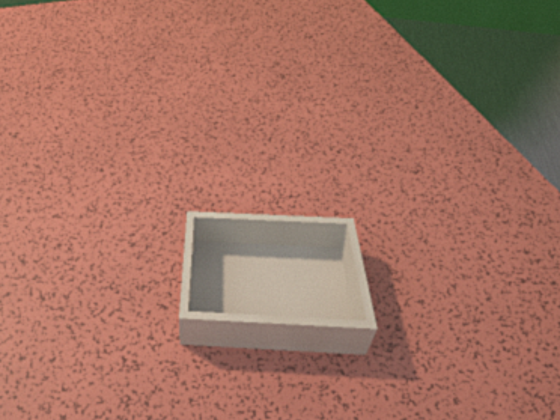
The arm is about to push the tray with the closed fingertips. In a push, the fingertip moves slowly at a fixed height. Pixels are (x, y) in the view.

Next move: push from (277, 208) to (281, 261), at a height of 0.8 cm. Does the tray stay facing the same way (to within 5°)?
No.

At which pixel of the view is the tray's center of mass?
(269, 282)

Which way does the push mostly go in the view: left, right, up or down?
down
